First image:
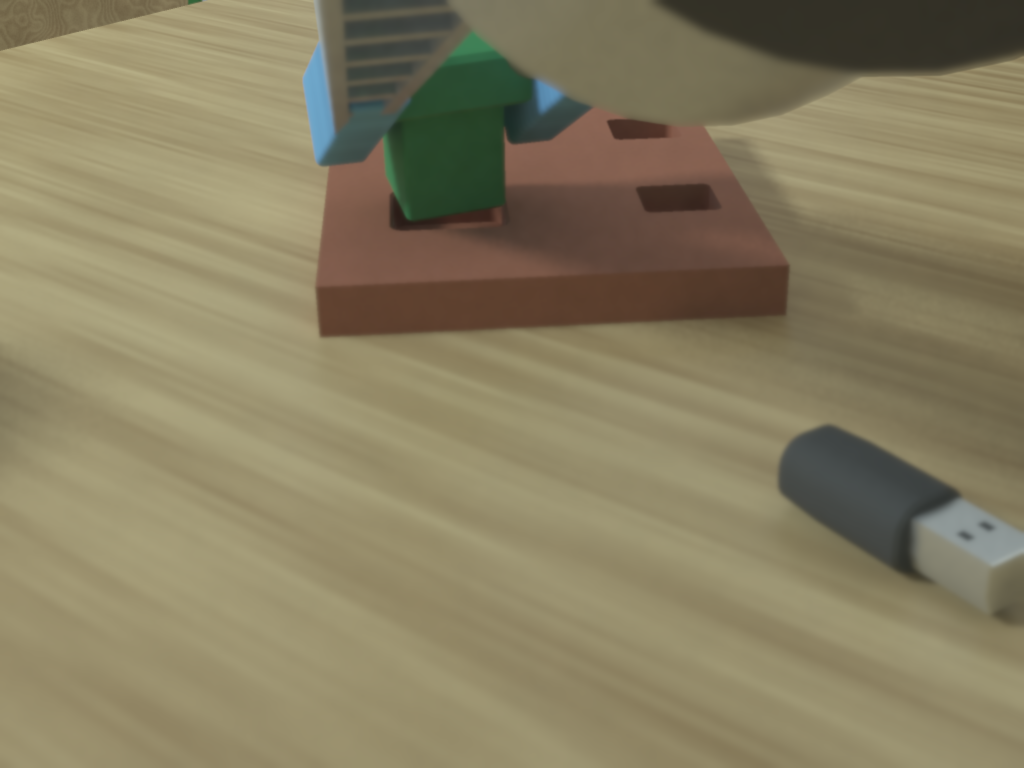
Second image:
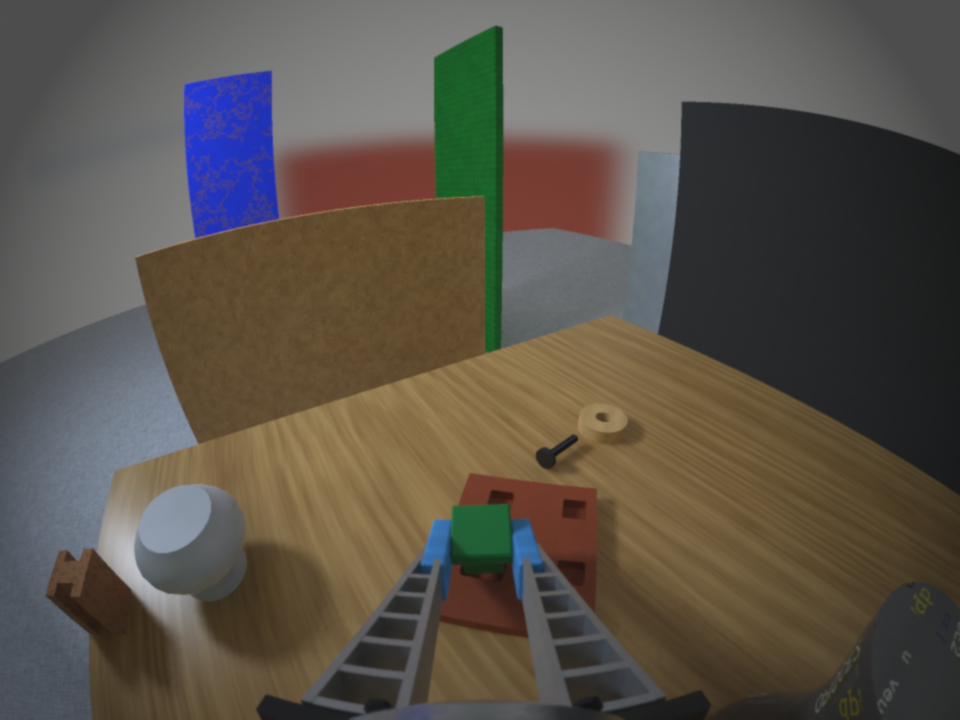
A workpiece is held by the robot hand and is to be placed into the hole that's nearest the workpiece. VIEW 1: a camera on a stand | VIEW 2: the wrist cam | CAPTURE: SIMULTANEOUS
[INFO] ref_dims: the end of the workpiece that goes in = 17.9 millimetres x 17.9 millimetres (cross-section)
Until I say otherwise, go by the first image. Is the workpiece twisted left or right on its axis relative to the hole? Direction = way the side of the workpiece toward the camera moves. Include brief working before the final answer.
Across its tip, its midline runs from (400, 199) to (488, 185)
Matched to the hole, that would run from (399, 194) to (490, 190)
So it's rolled about 13° right
So: Right

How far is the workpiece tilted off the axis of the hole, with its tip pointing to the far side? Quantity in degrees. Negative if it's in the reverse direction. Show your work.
If it were straight, the workpiece would be seen about 70° from end-on
It's seen about 60° from end-on
Its back end leans 70 - 60 = 10° to the near side, so its tip points to the far side
So: 10
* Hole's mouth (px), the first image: (448, 207)
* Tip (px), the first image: (444, 192)
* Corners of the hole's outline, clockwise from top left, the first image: (392, 191), (500, 186), (507, 225), (393, 230)
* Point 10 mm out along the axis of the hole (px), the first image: (446, 154)
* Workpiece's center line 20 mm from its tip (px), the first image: (440, 89)
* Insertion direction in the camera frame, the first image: [0.02, 0.89, 0.46]
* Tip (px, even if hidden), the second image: (484, 557)
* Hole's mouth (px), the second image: (485, 561)
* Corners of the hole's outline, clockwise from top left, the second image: (469, 542), (508, 548), (501, 581), (459, 574)
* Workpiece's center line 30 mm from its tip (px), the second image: (481, 530)
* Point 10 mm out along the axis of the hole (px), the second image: (485, 550)
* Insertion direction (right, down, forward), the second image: [0.00, 0.89, 0.46]
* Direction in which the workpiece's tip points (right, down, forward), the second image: [0.05, 0.80, 0.60]
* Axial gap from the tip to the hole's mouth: 2.8 mm
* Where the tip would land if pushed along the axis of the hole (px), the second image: (484, 560)
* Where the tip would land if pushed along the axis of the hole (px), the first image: (445, 206)

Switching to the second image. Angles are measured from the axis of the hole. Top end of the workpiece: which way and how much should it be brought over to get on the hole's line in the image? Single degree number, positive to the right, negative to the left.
2°

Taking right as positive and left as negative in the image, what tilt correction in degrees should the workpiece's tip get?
-2°

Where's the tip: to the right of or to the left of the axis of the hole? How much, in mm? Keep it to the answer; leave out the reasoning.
Left, 0.4 mm

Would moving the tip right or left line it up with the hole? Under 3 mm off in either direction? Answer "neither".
neither
